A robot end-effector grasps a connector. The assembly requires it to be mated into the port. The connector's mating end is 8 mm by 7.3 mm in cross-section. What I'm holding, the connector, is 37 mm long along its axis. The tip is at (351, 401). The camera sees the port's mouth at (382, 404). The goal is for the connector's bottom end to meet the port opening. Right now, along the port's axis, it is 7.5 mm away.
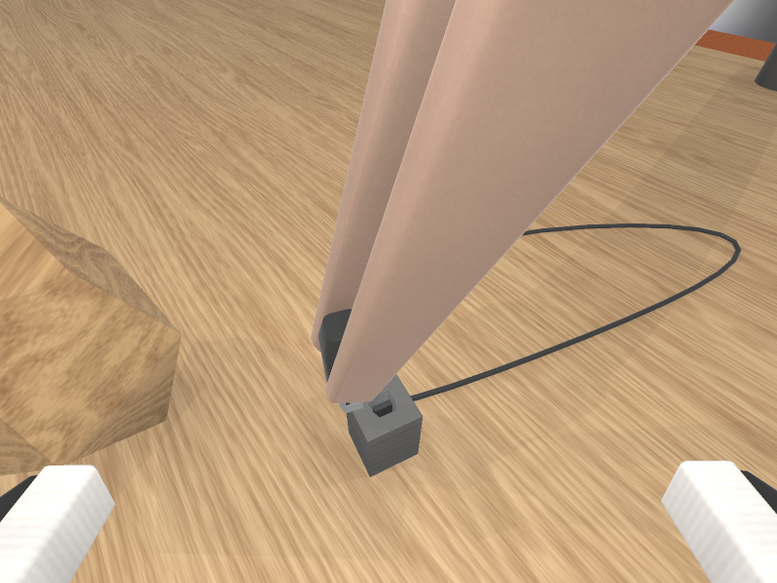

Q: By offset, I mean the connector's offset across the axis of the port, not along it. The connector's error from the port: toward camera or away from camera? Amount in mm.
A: Toward camera, 2.7 mm.
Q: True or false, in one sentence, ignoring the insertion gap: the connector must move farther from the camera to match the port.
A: True, it must move farther from the camera.
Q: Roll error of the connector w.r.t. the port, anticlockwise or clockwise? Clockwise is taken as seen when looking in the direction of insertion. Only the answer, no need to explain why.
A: clockwise
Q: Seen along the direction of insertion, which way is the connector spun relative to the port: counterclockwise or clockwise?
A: It's spun clockwise.
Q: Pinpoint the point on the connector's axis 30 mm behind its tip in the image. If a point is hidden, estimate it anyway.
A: (345, 342)
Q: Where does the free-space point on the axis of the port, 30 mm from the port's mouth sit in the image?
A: (382, 349)
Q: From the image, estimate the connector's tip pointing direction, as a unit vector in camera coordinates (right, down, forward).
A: [0.01, 0.70, 0.72]
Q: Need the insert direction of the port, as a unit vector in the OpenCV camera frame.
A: [0.01, 0.70, 0.72]
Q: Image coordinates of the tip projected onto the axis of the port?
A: (382, 392)
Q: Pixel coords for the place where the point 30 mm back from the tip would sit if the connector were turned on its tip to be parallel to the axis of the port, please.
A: (345, 342)
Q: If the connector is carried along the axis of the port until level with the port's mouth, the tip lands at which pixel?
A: (352, 413)
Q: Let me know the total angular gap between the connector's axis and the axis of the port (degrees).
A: 0°
